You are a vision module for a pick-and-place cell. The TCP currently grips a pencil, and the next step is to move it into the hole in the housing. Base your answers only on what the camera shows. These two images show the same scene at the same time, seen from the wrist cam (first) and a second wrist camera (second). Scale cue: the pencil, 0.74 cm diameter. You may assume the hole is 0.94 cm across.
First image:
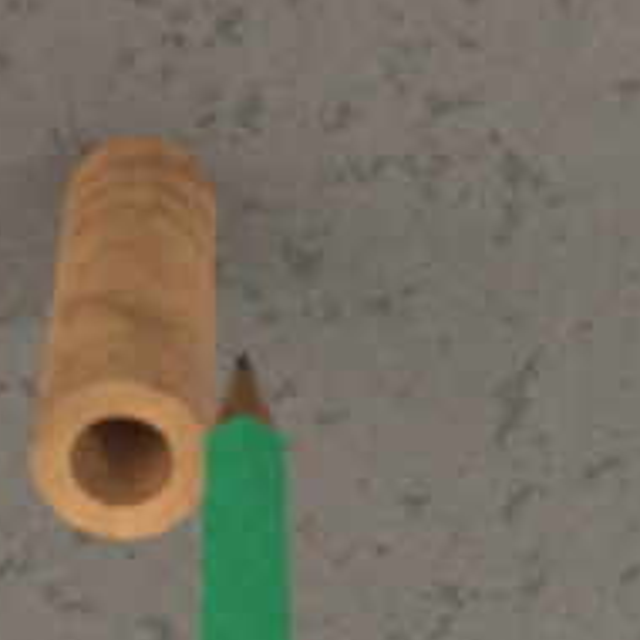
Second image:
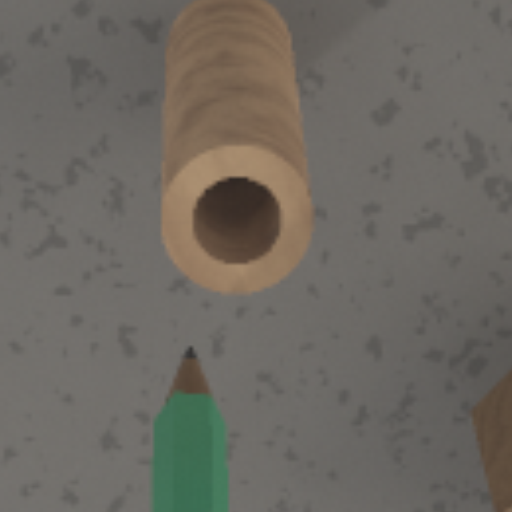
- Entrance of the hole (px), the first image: (121, 462)
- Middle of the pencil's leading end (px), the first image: (242, 356)
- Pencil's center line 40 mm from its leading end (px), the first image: (244, 611)
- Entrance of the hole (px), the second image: (237, 221)
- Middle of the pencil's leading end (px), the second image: (190, 349)
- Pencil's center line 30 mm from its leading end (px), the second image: (189, 484)
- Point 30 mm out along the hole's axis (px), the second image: (243, 346)
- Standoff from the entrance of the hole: 0.1 mm
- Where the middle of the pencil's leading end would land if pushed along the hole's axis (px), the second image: (190, 349)
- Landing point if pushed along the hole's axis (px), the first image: (242, 355)
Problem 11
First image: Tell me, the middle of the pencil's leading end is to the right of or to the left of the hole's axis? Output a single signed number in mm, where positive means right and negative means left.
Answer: 10.2
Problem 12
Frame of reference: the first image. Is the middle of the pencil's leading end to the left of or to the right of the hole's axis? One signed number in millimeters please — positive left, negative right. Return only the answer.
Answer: -10.2
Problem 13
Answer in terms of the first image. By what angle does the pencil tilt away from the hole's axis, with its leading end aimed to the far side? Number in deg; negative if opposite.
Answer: 0.0
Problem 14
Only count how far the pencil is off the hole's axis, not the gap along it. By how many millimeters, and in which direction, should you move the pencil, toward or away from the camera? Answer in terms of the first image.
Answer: 11.0 mm away from the camera
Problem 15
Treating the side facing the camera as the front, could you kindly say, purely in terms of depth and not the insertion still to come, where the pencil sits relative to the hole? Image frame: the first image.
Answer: In front of it
